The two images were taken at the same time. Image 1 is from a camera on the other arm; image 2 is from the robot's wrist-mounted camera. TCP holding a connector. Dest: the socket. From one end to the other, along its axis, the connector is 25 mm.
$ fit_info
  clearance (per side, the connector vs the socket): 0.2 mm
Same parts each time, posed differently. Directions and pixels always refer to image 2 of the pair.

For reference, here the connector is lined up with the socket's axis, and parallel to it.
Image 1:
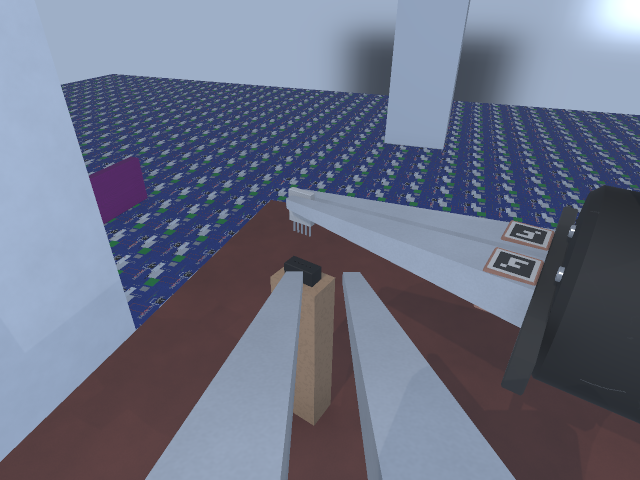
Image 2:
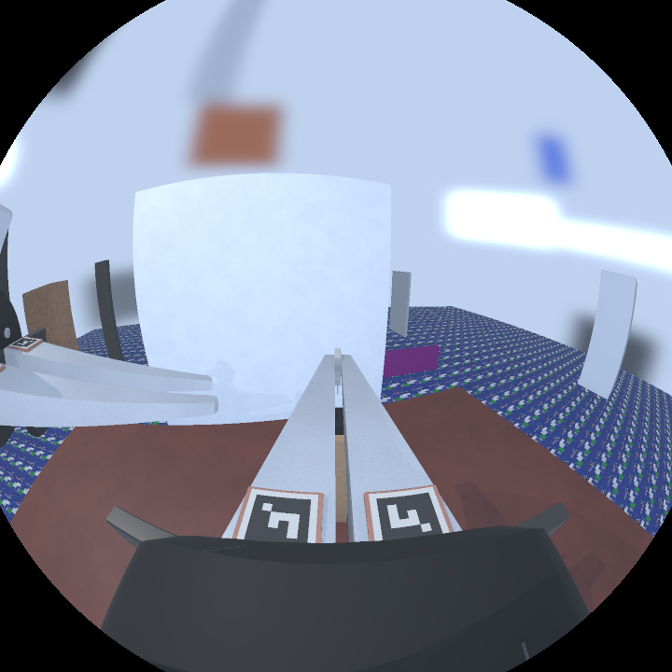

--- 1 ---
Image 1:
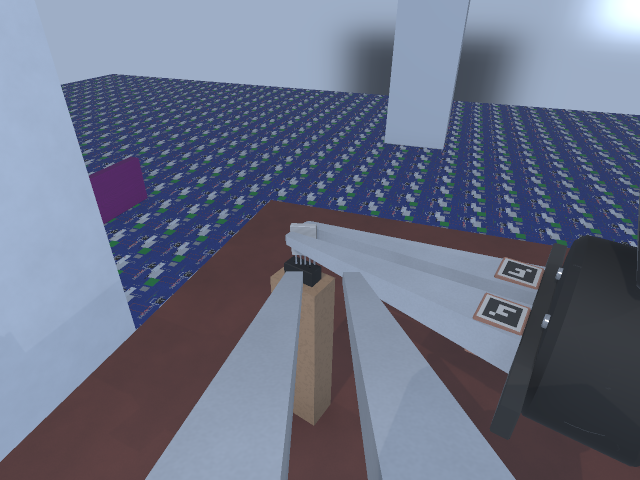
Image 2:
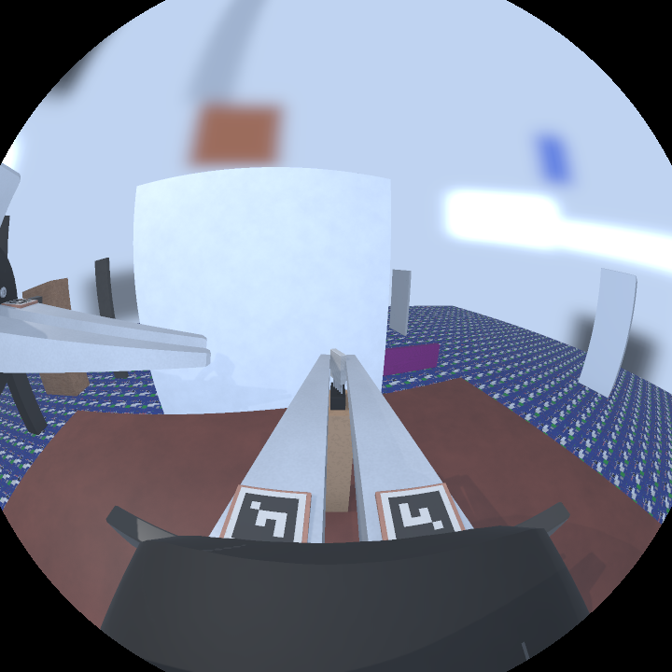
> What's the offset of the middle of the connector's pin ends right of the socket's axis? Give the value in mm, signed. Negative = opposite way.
0

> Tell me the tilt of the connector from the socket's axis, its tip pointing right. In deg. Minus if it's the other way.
0.3

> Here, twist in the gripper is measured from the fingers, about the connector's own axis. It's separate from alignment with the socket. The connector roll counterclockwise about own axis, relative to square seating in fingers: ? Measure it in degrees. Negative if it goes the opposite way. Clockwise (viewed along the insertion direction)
25.9

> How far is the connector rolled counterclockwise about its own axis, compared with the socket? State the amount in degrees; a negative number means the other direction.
25.9

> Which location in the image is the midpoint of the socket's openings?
[337, 389]

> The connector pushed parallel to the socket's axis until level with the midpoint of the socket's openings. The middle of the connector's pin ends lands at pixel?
[337, 391]

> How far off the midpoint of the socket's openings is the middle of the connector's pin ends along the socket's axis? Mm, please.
1 mm

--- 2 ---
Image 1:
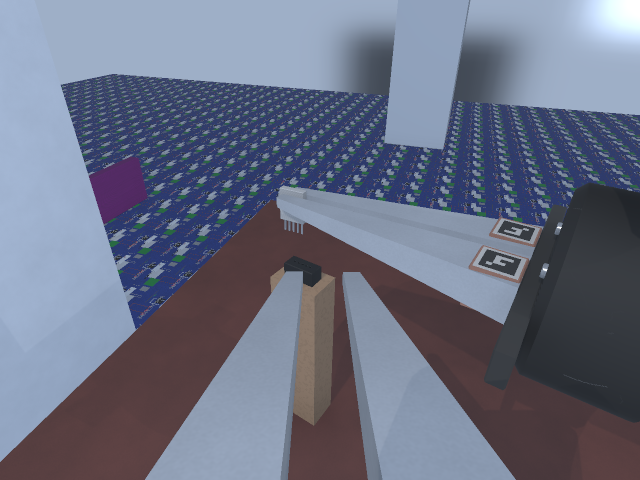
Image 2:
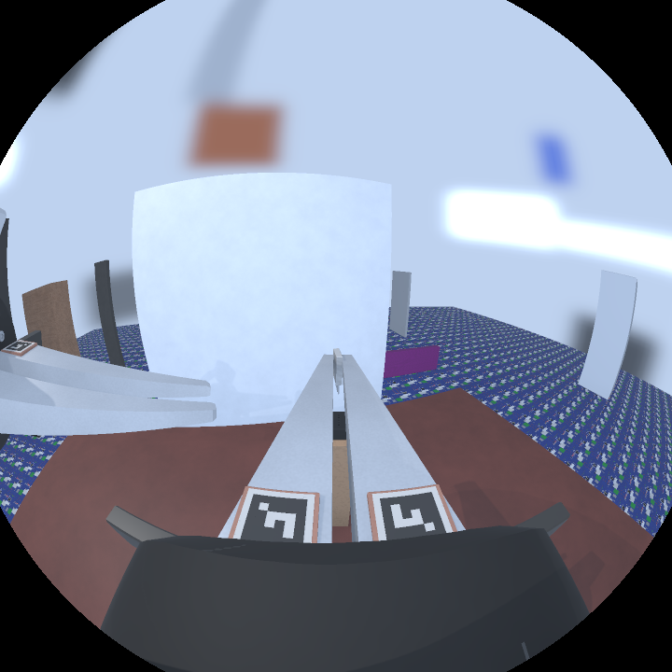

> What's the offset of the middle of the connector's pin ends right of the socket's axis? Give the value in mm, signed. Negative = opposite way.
-1

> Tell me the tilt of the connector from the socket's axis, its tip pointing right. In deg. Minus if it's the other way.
-0.3

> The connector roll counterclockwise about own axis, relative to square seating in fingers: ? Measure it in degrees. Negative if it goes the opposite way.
7.6

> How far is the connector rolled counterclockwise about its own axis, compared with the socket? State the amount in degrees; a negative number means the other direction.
7.6

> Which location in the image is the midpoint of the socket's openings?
[338, 419]

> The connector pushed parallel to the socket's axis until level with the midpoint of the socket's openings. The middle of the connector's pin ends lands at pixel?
[336, 415]

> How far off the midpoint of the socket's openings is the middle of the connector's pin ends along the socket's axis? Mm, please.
20 mm

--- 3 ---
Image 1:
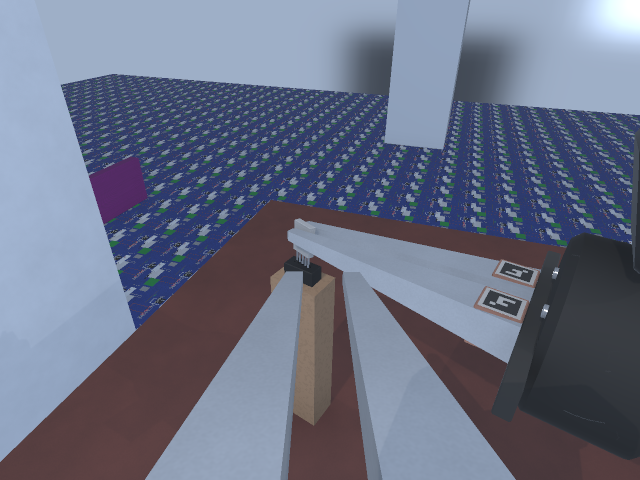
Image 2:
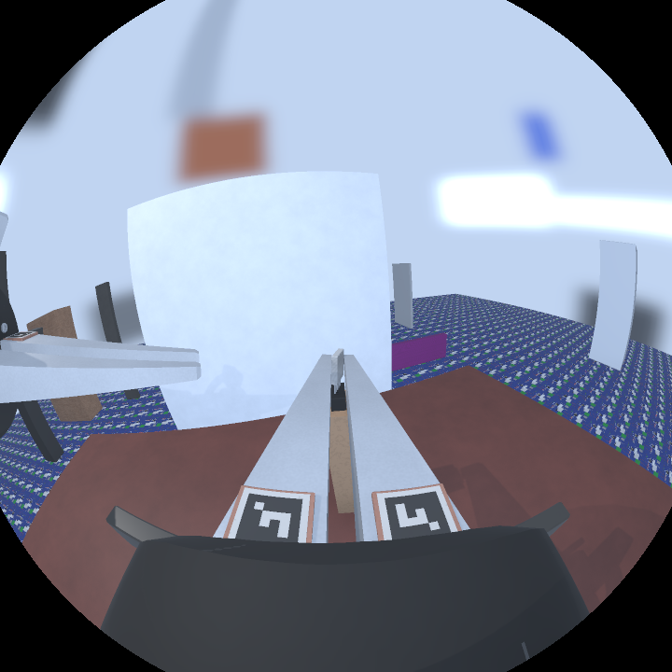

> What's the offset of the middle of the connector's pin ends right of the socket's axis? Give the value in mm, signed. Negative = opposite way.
0

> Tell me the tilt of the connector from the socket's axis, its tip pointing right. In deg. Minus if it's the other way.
-6.0

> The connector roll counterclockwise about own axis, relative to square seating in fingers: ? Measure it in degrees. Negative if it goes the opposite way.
-17.1

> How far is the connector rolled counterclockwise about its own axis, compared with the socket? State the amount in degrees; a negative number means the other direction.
-17.1

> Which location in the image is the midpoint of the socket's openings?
[337, 390]

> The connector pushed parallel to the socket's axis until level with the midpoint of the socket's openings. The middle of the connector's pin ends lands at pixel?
[337, 390]

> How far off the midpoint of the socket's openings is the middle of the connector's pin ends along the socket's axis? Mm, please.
0 mm

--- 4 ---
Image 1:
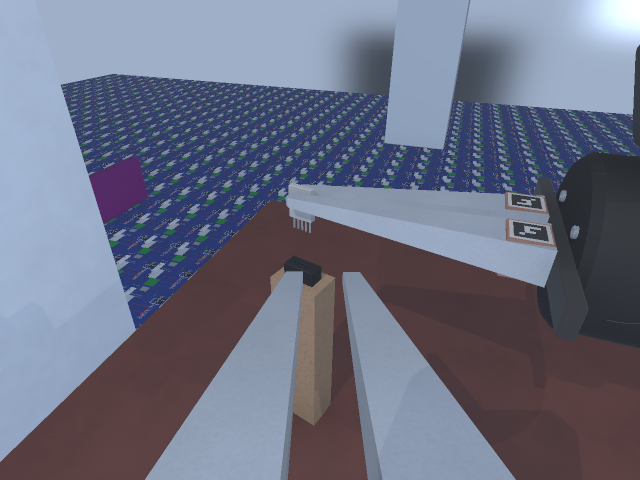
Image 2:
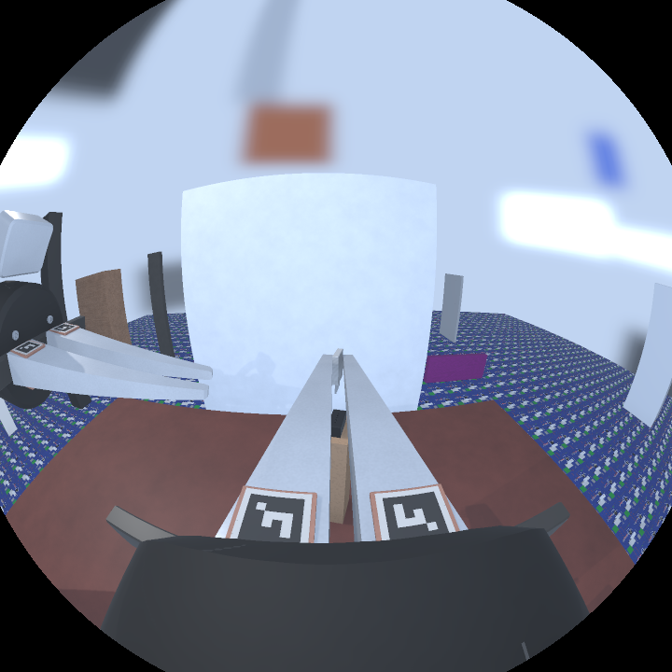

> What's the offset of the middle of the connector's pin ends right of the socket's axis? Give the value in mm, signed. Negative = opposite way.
0

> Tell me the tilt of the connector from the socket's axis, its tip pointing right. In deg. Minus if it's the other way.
-0.1

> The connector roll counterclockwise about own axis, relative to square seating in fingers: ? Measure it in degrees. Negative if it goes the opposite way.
-13.2

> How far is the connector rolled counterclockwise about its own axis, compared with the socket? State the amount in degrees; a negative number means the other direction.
0.0

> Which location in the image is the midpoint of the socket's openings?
[336, 417]

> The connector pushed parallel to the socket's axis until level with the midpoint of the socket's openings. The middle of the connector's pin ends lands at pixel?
[337, 417]

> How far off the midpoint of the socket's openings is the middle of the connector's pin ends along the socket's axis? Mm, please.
22 mm

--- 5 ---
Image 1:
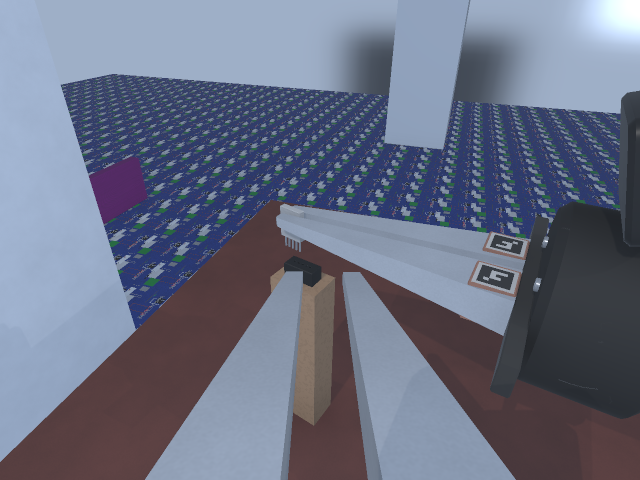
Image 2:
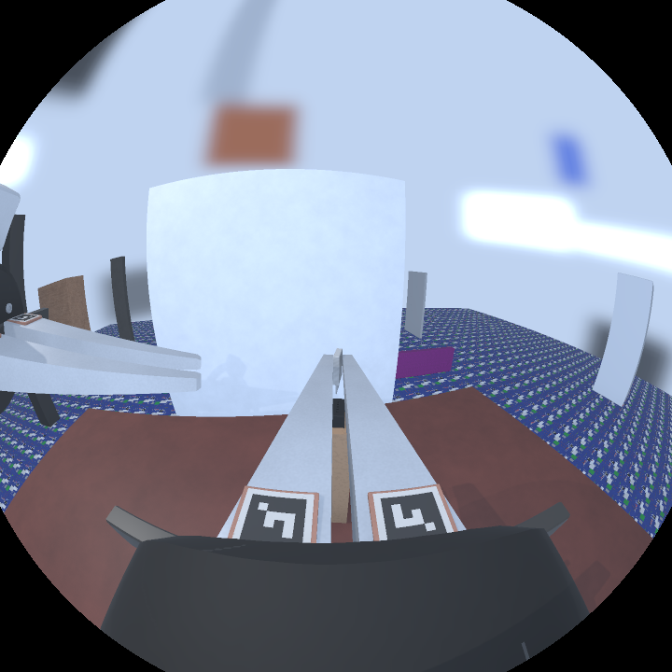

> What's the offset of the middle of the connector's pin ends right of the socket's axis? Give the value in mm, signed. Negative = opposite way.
0

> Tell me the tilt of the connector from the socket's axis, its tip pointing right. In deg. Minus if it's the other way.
0.0

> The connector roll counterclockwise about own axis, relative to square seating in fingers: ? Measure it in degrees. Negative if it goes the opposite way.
-9.1

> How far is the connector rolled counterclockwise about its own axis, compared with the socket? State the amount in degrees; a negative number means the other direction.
-5.1

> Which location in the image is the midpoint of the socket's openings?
[337, 406]

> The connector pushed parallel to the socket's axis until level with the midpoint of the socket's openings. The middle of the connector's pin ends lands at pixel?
[337, 401]

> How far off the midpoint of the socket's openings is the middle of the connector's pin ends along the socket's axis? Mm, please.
9 mm
